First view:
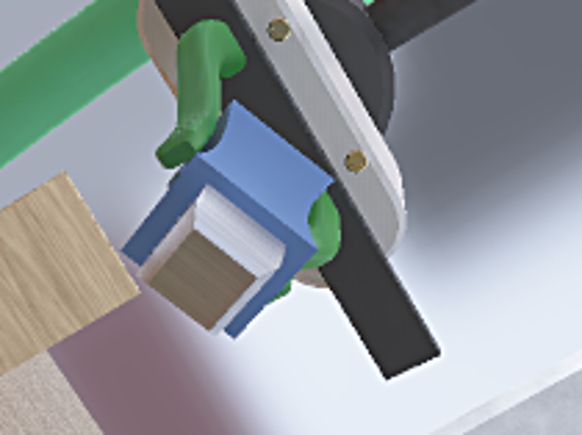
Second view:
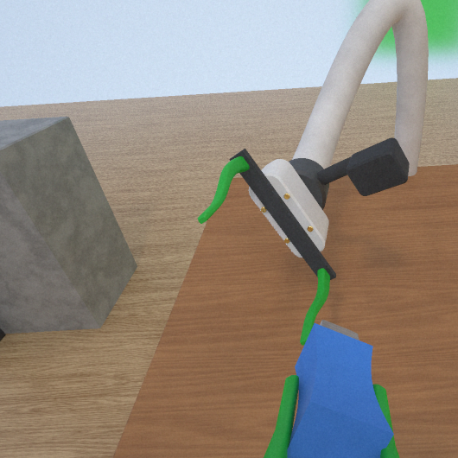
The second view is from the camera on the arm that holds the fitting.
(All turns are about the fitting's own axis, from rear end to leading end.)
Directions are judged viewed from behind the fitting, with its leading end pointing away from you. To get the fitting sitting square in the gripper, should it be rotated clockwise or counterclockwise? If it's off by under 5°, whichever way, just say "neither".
counterclockwise
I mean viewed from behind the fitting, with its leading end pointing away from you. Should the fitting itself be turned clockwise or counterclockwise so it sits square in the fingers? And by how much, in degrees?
20° counterclockwise
